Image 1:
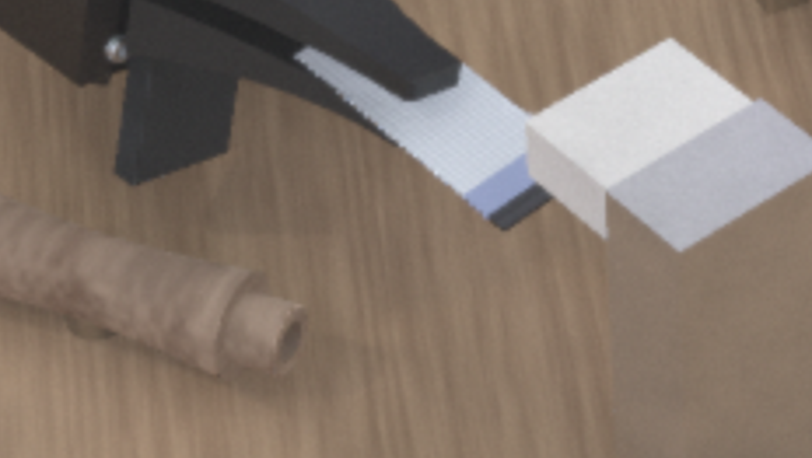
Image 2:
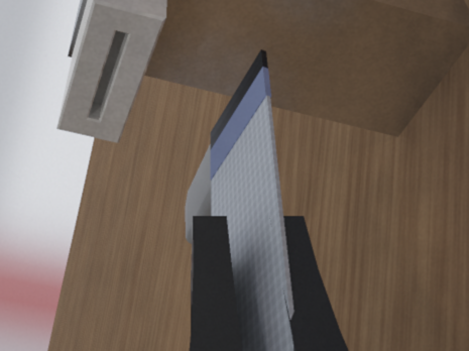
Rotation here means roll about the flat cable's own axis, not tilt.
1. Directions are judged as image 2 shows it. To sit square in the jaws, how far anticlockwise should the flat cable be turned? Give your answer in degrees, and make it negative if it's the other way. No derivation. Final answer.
21
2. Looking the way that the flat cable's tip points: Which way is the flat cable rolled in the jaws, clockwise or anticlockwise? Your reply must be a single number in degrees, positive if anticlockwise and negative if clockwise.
-21
